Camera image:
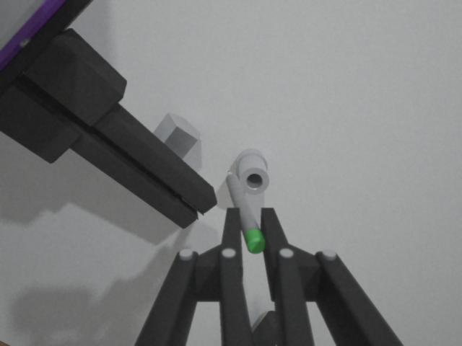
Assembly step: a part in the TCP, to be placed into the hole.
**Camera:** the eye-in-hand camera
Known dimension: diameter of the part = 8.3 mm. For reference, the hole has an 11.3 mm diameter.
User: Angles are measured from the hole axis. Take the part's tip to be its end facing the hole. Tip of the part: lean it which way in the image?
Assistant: Right
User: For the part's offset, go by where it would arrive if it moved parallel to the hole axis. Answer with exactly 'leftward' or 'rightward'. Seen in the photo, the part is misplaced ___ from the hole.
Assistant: leftward
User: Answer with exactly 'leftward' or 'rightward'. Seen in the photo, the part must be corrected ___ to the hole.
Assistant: rightward
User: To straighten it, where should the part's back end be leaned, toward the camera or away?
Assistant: It should be leaned toward the camera.
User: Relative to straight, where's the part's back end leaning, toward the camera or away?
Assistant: It's leaning away from the camera.
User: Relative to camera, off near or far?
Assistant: Near
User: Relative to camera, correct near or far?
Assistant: Far
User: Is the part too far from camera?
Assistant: No
